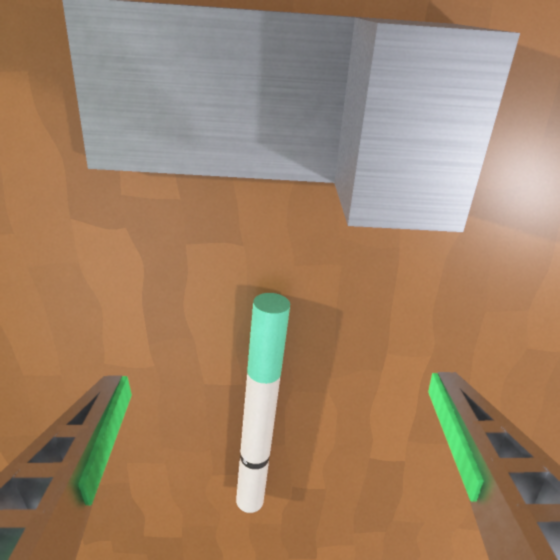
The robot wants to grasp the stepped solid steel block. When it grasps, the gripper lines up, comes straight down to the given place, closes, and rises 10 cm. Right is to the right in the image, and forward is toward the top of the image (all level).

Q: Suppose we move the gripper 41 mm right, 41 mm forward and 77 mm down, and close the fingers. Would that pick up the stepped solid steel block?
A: Yes.

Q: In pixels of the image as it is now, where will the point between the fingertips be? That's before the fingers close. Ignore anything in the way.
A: (403, 123)

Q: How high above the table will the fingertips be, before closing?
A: 22 mm

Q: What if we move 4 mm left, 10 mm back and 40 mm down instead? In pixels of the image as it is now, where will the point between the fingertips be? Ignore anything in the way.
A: (266, 318)

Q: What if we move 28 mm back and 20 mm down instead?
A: (279, 406)

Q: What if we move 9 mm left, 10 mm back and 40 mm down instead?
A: (249, 317)

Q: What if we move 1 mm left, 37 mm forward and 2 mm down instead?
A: (276, 234)

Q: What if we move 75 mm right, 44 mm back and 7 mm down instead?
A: (537, 476)

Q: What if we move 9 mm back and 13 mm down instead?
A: (279, 375)

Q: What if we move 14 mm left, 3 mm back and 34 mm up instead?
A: (202, 534)

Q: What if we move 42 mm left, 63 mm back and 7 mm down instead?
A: (143, 519)
